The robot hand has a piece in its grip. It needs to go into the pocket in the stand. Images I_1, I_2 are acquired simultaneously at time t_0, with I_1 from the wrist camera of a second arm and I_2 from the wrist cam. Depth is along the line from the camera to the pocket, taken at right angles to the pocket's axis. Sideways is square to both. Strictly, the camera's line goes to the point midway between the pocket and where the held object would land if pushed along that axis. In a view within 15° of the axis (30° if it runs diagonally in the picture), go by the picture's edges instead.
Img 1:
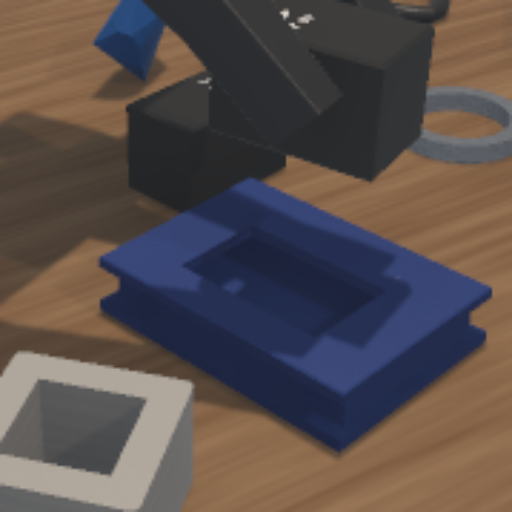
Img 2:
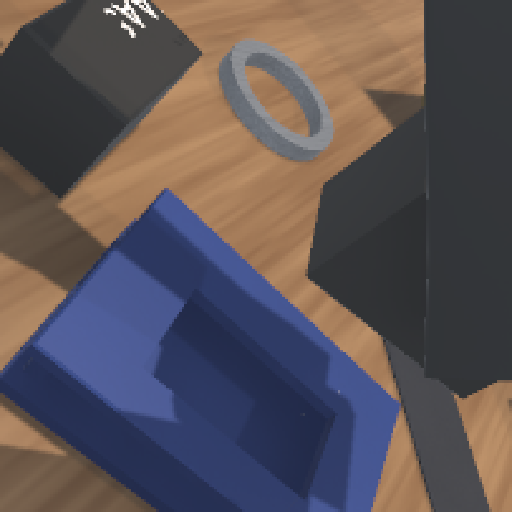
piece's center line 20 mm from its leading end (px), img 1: (322, 37)
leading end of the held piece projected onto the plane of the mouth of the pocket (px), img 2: (267, 379)
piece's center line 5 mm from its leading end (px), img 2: (414, 280)
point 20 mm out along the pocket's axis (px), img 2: (328, 338)
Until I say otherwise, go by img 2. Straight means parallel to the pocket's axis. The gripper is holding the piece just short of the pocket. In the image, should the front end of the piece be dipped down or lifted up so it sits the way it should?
down
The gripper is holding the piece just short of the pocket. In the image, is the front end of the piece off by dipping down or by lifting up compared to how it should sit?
up
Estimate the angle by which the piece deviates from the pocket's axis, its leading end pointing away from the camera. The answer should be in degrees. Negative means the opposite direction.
-1
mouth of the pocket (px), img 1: (281, 277)
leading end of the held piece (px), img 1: (313, 135)
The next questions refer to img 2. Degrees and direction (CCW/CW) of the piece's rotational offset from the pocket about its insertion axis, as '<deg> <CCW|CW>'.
12 CCW
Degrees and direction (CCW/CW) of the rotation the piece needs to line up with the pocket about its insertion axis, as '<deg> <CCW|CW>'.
12 CW
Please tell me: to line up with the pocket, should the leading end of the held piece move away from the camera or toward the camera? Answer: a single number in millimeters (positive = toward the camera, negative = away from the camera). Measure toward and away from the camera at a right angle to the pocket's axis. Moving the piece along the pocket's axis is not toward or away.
5.8
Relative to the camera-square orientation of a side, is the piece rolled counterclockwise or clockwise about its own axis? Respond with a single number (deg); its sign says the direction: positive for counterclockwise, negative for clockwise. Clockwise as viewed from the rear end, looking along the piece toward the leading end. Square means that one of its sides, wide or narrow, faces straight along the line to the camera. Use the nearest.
33
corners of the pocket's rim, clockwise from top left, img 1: (180, 265), (252, 225), (386, 290), (315, 338)
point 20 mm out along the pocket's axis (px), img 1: (285, 189)
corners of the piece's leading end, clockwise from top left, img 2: (322, 193), (456, 309), (456, 395), (306, 277)
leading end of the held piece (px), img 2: (390, 295)
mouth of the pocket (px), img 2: (249, 392)
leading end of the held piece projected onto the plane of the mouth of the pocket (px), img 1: (307, 271)
